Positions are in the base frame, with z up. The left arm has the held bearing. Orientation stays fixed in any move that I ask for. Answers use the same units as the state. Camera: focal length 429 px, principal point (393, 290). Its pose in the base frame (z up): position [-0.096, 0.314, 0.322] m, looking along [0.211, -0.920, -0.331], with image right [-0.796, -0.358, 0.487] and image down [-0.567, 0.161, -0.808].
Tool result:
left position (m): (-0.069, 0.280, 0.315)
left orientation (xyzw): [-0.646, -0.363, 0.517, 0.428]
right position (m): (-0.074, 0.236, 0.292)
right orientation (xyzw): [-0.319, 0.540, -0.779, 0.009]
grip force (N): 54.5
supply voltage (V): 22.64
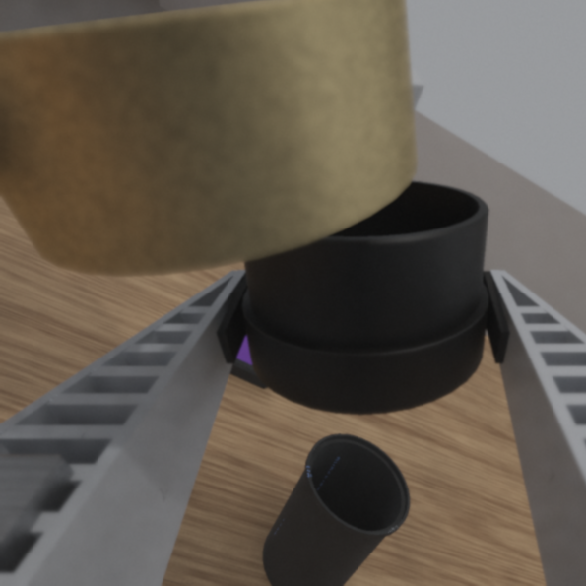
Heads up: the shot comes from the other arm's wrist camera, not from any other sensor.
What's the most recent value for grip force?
54.5 N
